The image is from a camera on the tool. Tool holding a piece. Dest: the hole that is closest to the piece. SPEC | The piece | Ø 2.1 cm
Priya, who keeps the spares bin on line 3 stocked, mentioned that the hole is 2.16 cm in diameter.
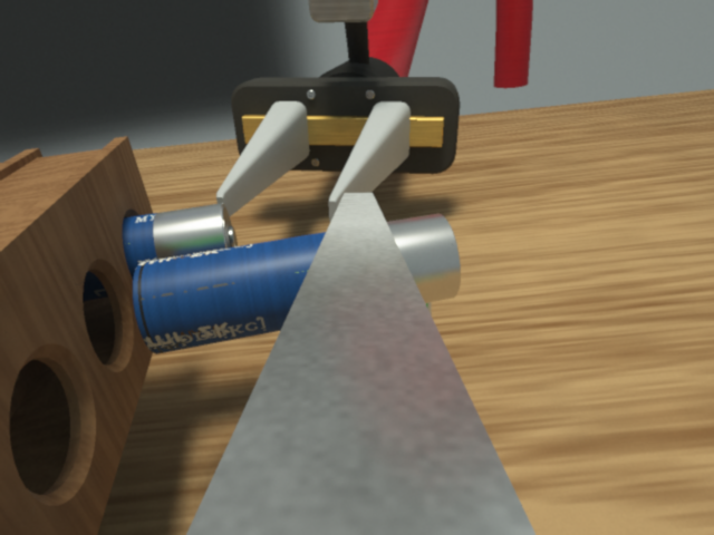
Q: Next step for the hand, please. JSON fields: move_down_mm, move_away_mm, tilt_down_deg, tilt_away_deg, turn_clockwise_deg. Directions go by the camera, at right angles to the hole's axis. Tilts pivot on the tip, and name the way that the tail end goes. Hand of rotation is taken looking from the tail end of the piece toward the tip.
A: {"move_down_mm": 0.0, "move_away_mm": -0.2, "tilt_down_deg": 0, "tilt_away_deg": 0, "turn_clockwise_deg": 0}

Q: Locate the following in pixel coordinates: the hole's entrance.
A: (111, 315)

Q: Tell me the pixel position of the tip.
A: (149, 308)

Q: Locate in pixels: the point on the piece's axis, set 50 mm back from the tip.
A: (365, 269)

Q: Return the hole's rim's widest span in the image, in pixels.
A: 97 px

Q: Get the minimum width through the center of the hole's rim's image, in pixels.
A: 40 px

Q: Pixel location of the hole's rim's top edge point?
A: (102, 267)

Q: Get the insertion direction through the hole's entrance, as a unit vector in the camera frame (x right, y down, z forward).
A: [-0.98, 0.17, -0.13]

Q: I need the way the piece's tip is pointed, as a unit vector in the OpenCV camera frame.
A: [-0.98, 0.17, -0.13]

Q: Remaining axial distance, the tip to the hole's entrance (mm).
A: 8.3 mm

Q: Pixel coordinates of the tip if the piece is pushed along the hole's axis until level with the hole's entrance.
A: (111, 315)

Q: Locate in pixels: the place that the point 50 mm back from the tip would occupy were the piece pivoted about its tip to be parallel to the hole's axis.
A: (365, 269)

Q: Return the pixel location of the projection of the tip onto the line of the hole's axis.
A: (149, 308)
